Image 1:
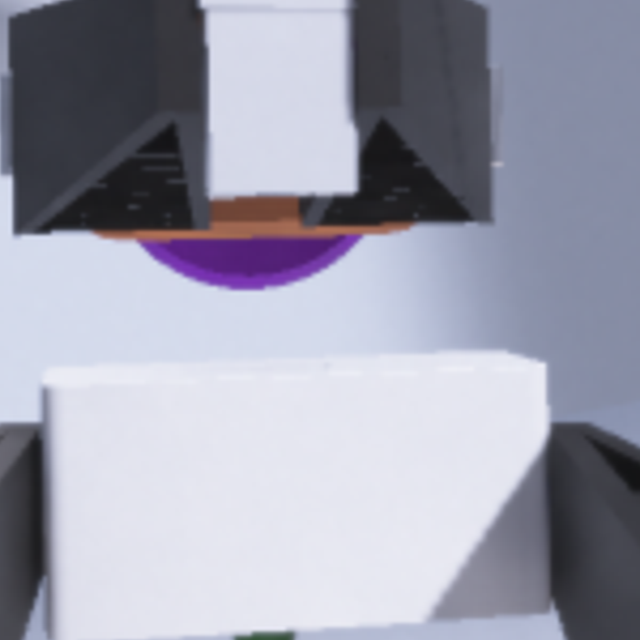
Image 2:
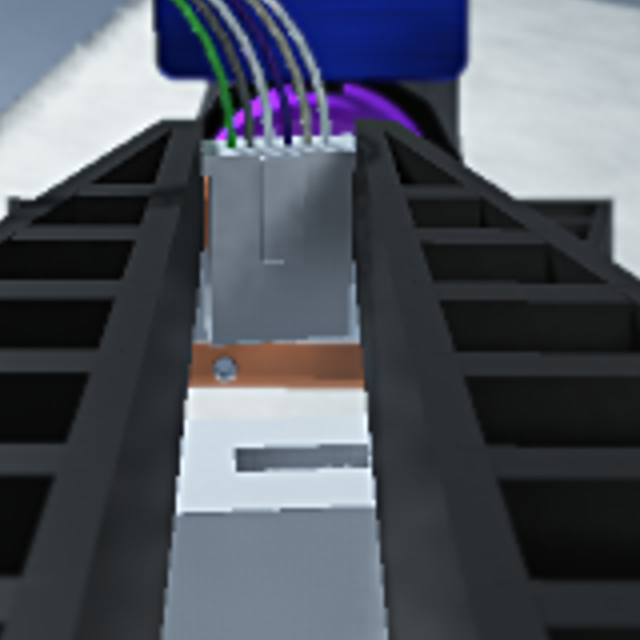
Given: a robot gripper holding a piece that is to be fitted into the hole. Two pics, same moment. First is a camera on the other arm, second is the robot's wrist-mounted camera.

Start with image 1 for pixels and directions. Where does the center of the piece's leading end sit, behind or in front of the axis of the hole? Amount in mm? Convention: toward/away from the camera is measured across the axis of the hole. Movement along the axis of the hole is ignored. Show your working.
Image 1: leading end at (281, 195), hole at (257, 368)
Image 2: leading end at (277, 333), hole at (302, 457)
Let g be the gap along the axis, d the offset away from image 1's camera, and s the offset to the right in image 1
s ≈ 2.8 mm
In image 1 it looks 17.6 mm out along the axis: 1.0 g + 0.09 d = 17.6
In image 2 it looks 12.4 mm out along the axis: 0.85 g - 0.52 d + 0.01 s = 12.4
Solving: g = 17.2 mm, d = 4.3 mm
Answer: behind, 4.3 mm
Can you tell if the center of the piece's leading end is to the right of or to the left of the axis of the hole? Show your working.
Leading end at (281, 195), hole at (257, 368)
Gap along the axis ≈ 17.3 mm
Pushed straight in, it lands at (285, 363)
Its miss has a component of 27.8 px to the right
Scale that way ≈ 9.86 px/mm
Offset = 27.8 / 9.86 = 2.8 mm
Answer: right
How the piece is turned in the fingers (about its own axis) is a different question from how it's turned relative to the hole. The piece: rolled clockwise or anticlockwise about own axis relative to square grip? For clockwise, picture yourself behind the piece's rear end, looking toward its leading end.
anticlockwise
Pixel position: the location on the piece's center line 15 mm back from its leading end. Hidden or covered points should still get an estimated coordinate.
(277, 50)
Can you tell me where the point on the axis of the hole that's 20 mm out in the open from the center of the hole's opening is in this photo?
(252, 168)
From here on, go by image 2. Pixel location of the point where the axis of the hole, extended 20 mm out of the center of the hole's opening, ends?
(304, 291)
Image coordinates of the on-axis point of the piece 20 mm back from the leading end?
(278, 155)
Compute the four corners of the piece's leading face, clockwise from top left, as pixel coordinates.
(206, 327), (342, 319), (350, 339), (209, 347)
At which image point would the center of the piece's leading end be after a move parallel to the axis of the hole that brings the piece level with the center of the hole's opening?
(276, 479)
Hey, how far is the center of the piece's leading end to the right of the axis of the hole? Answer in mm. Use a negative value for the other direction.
-2.9
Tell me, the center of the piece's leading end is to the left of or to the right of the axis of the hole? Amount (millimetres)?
left, 2.9 mm
